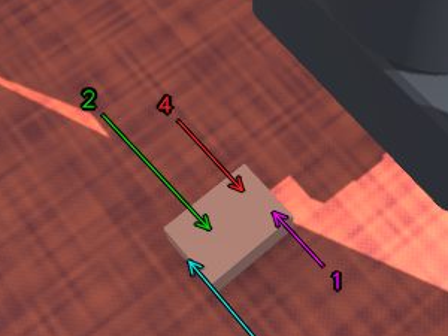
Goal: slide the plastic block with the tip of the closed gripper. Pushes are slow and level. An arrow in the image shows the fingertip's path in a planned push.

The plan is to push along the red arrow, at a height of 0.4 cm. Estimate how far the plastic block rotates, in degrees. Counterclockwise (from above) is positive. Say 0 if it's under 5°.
-37
